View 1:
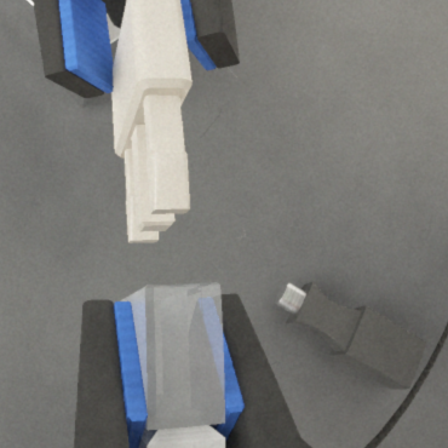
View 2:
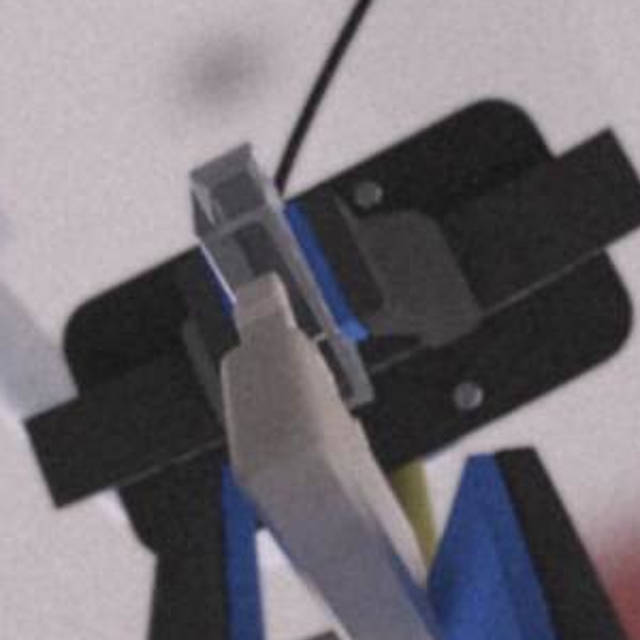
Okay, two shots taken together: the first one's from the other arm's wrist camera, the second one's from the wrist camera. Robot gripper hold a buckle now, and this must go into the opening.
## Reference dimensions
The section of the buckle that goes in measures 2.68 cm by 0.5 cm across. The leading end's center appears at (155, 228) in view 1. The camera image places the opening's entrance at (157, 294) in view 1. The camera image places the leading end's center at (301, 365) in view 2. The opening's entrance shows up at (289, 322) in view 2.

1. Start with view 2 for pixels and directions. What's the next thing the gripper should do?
It's lined up and straight, so slide it straight in.

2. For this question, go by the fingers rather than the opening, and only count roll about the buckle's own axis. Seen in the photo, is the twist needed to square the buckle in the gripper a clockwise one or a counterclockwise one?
It's a clockwise twist.

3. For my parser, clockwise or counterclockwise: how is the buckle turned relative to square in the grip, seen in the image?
counterclockwise

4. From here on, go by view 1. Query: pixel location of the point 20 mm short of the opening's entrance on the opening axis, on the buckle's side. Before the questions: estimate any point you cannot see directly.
(151, 166)

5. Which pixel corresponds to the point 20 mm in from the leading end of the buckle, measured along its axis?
(147, 108)

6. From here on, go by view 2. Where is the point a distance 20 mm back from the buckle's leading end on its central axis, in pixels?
(329, 476)

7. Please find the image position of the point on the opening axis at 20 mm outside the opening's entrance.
(313, 416)

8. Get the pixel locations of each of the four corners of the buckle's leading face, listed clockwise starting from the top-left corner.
(232, 291), (274, 270), (363, 432), (325, 450)

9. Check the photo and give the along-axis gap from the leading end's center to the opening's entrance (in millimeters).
10.1

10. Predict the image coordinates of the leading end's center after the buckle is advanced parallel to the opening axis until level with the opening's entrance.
(290, 322)

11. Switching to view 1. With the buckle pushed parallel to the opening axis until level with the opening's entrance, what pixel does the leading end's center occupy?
(158, 294)
